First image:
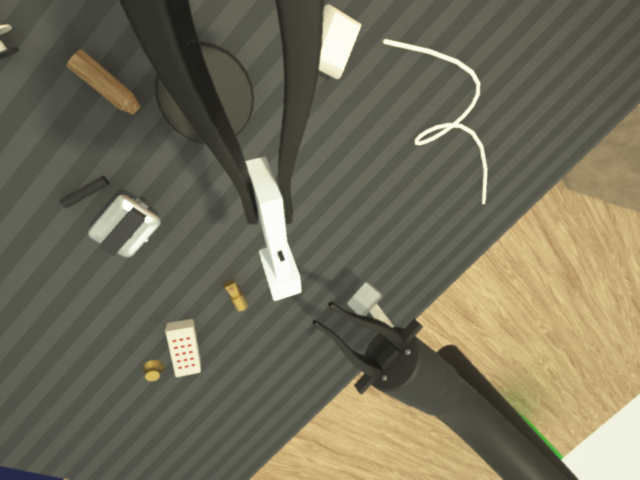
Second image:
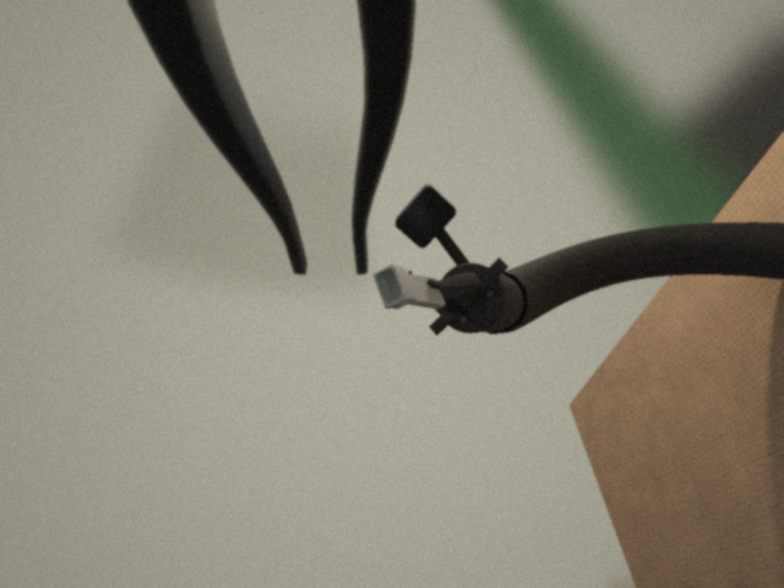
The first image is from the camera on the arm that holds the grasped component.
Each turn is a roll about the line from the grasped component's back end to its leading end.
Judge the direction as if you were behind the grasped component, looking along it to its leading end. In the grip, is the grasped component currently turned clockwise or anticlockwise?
anticlockwise
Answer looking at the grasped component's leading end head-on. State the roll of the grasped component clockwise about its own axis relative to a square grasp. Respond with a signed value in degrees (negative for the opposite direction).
+19.7
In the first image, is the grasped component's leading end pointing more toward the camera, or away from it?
away
